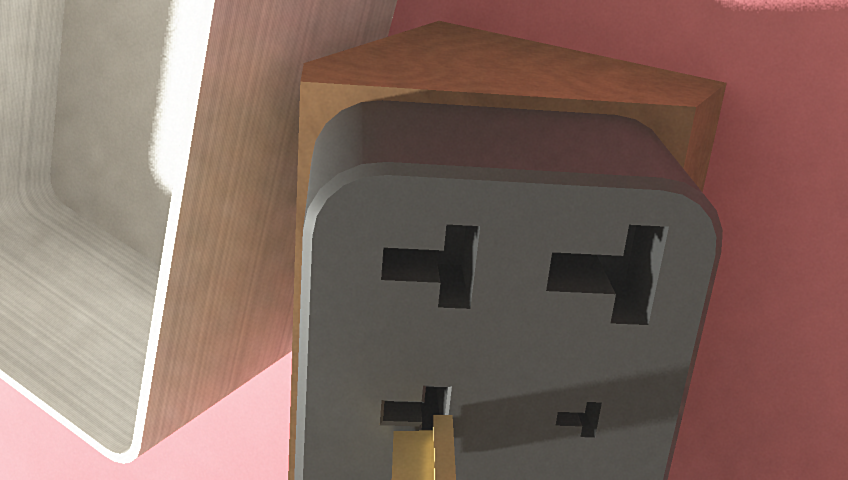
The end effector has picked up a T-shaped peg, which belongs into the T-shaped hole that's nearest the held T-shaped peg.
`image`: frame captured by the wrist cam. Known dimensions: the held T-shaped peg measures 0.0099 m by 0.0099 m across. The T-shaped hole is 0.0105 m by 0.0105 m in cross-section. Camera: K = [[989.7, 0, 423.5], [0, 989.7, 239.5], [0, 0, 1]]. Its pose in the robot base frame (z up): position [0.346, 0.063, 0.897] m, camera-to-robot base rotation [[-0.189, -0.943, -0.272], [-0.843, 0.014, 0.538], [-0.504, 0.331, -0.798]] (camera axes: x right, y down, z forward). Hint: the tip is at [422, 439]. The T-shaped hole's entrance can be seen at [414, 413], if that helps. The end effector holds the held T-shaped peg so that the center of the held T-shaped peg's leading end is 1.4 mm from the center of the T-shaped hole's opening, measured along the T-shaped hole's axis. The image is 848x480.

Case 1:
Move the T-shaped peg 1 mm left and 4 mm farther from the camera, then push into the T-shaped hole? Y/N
No. That move goes the wrong way. Tilt the T-shaped peg's back end 3° right, pivoting on its tip. Twist it 5° clockwise, as seen from its back end. Shift the T-shaped peg 1 mm left and 4 mm closer to the camera. Then guide it straight in.
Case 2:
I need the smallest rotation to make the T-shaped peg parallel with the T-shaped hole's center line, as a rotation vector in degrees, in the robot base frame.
[3, -1, 0]
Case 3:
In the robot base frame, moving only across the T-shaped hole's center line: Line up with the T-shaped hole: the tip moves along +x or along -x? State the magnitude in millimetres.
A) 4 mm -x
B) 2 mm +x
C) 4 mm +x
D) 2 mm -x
C
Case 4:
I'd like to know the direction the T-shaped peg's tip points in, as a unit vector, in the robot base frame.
[0.15, 0.49, -0.86]
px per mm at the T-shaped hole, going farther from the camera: 4.9
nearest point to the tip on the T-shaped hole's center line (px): [415, 418]
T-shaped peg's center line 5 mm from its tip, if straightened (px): [424, 457]
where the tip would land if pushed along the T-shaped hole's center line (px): [422, 434]
